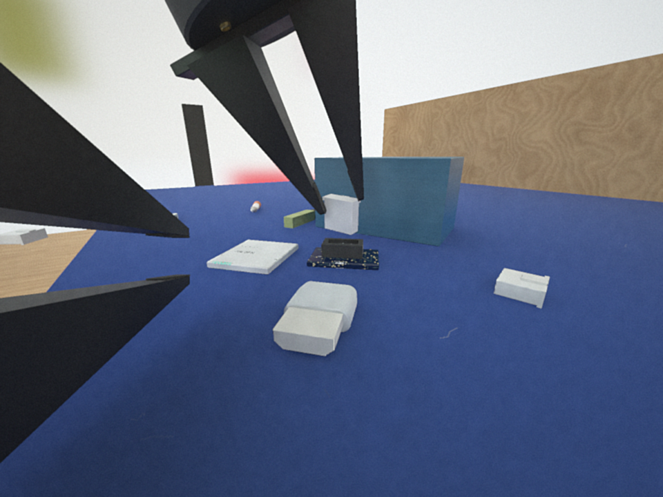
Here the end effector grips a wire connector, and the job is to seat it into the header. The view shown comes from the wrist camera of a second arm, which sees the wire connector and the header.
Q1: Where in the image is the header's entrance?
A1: x=342, y=241
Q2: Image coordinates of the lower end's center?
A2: x=341, y=229
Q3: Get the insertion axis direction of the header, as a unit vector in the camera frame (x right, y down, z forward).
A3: [0.01, 0.94, 0.33]
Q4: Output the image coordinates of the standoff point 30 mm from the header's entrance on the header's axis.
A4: x=343, y=198
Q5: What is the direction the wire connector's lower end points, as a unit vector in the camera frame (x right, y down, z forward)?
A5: [0.01, 0.90, 0.43]
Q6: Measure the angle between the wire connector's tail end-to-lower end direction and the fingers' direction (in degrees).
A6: 21.4 degrees
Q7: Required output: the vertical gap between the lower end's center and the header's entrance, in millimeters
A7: 11.7 mm
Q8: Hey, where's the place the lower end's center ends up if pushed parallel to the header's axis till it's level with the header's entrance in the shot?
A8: x=340, y=246
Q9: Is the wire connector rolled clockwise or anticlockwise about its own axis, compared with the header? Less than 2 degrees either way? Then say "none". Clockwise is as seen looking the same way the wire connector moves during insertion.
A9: clockwise
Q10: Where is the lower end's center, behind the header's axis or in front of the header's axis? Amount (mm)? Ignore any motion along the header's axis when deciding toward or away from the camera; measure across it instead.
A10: Can't tell exactly from this view: probably between 17.0 mm in front and 7.0 mm in front. I'd look again from closer, or from another side.
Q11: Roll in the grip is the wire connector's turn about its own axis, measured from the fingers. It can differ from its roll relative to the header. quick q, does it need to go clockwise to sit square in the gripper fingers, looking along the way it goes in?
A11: no
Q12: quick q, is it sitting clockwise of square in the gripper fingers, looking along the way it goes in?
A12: yes
